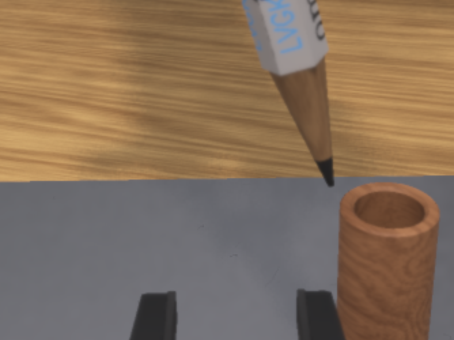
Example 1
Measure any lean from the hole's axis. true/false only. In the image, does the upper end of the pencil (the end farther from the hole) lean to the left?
true

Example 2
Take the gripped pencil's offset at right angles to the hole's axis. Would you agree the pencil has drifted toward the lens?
Yes

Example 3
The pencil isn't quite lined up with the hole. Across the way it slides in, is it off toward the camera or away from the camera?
toward

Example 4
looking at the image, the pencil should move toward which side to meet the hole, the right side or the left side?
the right side

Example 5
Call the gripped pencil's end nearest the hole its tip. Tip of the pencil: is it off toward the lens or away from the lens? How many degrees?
Away from the lens, 3°
